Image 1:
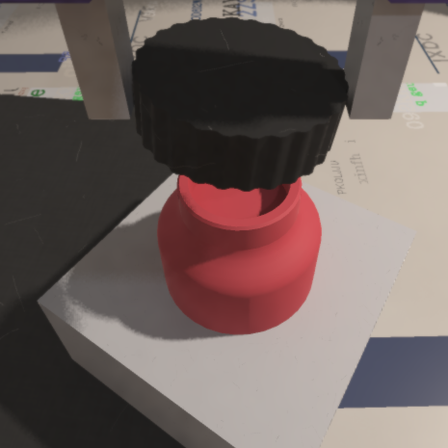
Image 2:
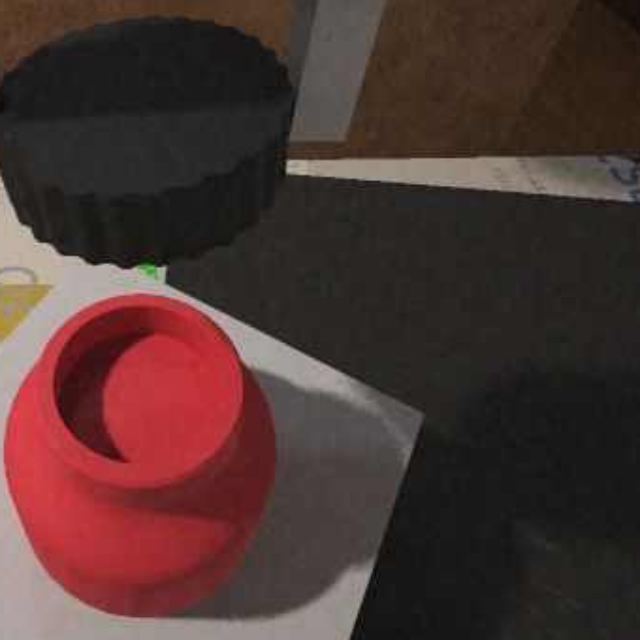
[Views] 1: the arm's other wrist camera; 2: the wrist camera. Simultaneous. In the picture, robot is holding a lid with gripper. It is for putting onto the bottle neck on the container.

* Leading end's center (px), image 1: (235, 119)
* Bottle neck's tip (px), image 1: (239, 179)
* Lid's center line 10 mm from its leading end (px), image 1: (239, 88)
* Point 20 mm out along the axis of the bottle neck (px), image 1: (239, 137)
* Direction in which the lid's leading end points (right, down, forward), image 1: [-0.11, 0.71, 0.69]
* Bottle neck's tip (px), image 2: (140, 376)
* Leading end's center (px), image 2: (145, 161)
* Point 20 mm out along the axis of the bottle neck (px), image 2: (140, 324)
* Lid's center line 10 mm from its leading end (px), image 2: (139, 119)
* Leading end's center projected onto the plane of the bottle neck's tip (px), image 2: (143, 299)
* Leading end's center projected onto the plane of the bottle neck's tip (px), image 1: (236, 222)
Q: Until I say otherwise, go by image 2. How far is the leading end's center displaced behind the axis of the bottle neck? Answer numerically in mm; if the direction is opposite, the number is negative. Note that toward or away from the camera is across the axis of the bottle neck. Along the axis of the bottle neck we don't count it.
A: 20.6
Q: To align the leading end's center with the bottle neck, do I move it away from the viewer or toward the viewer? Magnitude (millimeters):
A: 20.6 mm toward
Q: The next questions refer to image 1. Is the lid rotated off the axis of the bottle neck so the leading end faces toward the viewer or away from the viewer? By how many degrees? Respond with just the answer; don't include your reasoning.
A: 0 degrees
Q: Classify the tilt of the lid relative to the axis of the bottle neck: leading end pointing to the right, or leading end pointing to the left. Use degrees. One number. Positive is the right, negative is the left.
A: -6
